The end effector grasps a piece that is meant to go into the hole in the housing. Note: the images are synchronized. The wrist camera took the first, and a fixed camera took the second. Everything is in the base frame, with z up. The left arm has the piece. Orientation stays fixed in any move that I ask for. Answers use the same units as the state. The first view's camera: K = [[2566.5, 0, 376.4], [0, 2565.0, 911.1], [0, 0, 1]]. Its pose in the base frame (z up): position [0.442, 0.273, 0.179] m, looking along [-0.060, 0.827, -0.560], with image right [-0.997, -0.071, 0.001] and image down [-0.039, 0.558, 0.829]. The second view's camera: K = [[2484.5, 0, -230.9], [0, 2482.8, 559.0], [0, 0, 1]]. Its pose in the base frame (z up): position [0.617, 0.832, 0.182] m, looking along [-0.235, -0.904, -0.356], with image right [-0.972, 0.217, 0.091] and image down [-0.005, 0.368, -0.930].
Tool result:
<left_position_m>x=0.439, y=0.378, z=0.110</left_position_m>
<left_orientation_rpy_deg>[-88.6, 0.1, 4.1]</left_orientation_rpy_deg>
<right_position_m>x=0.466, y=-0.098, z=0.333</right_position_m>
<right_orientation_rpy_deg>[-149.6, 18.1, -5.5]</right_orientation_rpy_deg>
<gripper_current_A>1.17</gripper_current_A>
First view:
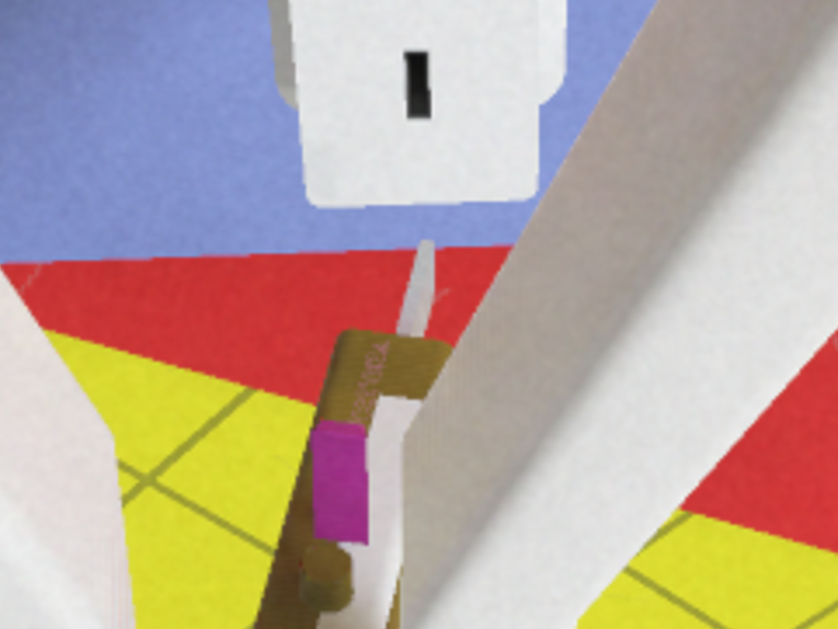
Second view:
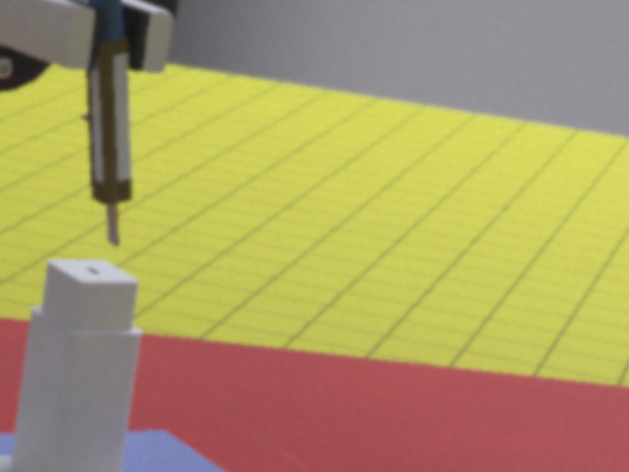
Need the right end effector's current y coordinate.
-0.098 m
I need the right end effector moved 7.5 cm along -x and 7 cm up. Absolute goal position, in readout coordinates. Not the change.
x=0.391, y=-0.098, z=0.403
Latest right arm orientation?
[-149.6, 18.1, -5.5]
